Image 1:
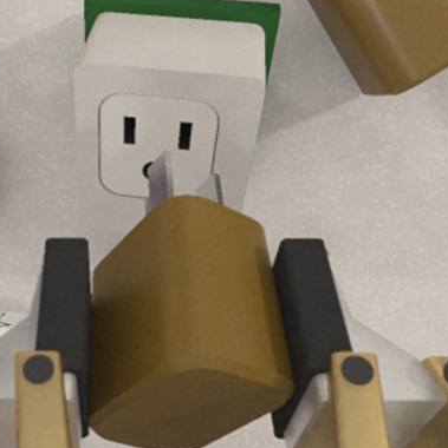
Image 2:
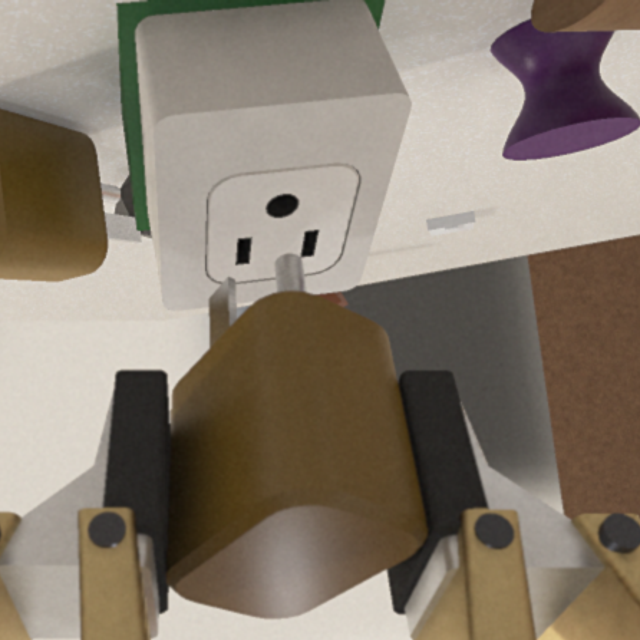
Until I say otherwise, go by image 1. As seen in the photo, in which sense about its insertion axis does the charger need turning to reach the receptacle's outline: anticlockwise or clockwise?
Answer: anticlockwise
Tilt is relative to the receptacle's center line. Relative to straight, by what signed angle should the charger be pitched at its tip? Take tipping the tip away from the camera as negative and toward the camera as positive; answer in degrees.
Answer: -6°
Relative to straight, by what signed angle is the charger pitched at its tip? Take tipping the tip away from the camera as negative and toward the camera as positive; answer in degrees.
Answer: +6°
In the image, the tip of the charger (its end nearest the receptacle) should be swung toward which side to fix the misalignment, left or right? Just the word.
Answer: right
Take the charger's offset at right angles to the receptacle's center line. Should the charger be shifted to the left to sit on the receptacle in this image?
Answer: Yes
